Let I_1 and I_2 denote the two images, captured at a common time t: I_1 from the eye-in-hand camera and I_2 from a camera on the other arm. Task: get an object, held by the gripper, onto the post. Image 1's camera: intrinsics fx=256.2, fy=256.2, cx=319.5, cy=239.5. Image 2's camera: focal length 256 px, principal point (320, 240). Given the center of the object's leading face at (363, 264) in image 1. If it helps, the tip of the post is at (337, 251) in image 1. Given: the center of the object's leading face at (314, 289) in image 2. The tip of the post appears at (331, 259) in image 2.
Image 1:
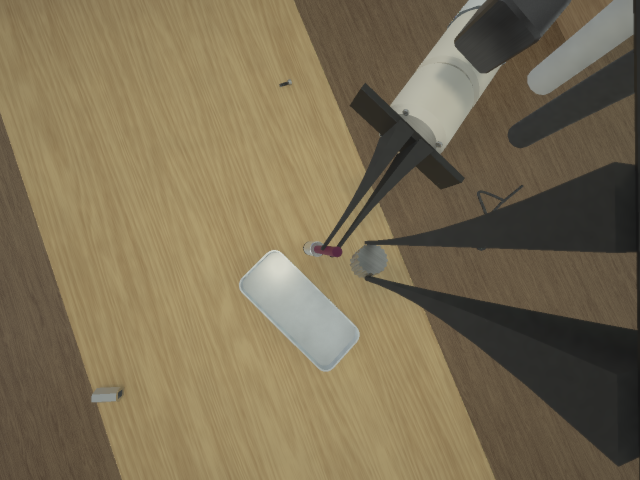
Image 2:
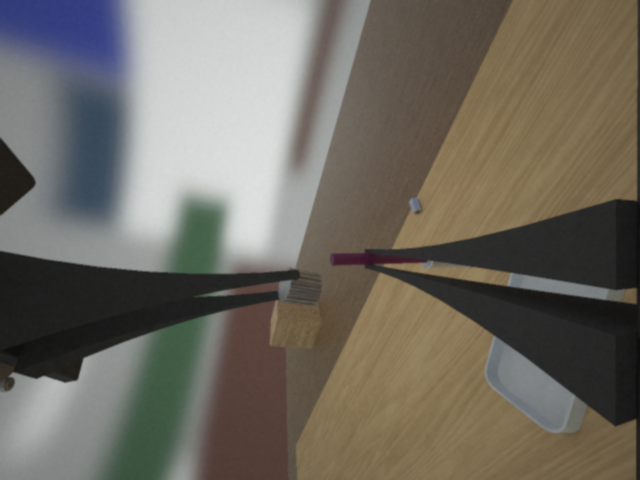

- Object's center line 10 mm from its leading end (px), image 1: (368, 260)
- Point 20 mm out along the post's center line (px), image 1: (347, 253)
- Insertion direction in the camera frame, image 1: [-0.22, 0.01, 0.97]
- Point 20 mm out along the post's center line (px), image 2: (295, 260)
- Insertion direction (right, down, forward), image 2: [0.97, 0.00, 0.26]
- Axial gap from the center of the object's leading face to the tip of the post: 10.5 mm
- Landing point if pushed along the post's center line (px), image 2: (333, 288)
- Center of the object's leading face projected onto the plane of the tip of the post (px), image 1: (357, 263)

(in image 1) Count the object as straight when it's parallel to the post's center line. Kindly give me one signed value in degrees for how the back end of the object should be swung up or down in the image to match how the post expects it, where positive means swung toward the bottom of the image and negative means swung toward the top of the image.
+15°

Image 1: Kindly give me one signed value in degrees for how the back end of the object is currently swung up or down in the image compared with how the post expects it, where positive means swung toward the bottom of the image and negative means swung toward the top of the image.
-15°

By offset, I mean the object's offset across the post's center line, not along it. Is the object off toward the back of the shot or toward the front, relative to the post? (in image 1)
Toward the back

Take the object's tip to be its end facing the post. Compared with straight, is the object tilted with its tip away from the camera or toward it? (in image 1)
It's tilted with its tip away from the camera.

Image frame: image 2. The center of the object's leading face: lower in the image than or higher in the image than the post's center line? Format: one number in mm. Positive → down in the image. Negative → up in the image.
15.1

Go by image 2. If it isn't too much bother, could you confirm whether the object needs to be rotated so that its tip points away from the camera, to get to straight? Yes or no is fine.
No

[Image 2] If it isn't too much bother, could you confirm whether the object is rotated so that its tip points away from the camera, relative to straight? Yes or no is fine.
Yes

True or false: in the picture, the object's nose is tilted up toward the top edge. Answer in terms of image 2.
False

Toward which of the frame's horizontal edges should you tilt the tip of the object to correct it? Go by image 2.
Toward the top edge
